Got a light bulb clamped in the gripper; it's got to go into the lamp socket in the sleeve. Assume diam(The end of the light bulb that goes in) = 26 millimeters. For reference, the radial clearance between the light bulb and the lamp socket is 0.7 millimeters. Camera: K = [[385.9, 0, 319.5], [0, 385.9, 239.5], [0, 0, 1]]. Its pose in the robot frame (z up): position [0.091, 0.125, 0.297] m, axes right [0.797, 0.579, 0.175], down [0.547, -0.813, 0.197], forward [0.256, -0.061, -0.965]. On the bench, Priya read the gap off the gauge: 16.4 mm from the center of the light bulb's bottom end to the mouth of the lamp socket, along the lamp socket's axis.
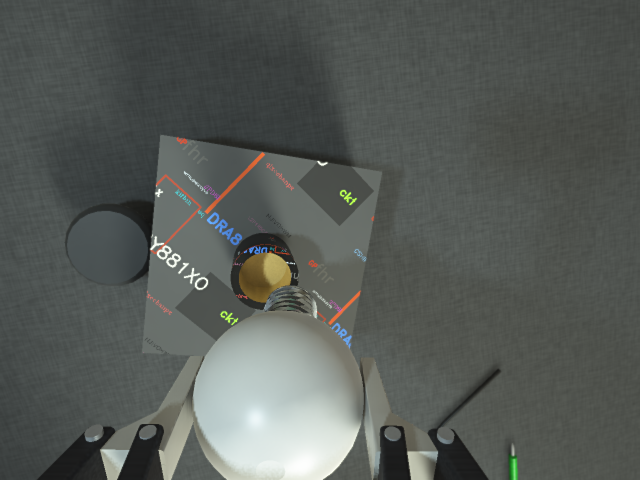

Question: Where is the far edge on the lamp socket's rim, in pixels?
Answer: [270, 301]

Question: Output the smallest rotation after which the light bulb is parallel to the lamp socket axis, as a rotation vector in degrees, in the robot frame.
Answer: [-13, 2, 0]

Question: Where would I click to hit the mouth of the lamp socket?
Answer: [265, 277]

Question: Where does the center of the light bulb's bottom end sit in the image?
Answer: [291, 306]

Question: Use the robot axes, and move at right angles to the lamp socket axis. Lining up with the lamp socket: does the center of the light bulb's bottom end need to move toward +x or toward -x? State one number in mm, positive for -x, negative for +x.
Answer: 15.8

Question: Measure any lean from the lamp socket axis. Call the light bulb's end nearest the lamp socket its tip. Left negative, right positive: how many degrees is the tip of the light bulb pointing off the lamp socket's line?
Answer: 11°

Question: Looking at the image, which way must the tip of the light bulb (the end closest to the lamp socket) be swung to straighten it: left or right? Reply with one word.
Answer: left

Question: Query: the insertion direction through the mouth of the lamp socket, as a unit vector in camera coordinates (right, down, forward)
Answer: [-0.17, -0.20, 0.96]

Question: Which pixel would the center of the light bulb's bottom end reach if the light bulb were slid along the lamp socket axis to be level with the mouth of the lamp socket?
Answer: [287, 295]

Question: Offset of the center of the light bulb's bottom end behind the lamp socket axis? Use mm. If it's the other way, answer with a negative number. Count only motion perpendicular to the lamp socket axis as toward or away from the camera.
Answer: 12.6

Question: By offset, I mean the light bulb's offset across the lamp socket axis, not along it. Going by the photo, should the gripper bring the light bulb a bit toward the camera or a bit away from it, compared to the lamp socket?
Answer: A bit toward the camera, 12.6 mm.

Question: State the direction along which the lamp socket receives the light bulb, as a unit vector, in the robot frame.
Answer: [0.00, 0.00, -1.00]

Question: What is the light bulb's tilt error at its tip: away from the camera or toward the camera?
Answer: The tip is off by 8° toward the camera.

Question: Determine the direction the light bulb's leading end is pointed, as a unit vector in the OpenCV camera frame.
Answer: [-0.01, -0.36, 0.93]

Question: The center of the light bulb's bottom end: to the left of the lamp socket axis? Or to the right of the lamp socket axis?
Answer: right

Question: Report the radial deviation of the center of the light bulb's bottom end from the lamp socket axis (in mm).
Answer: 15.9
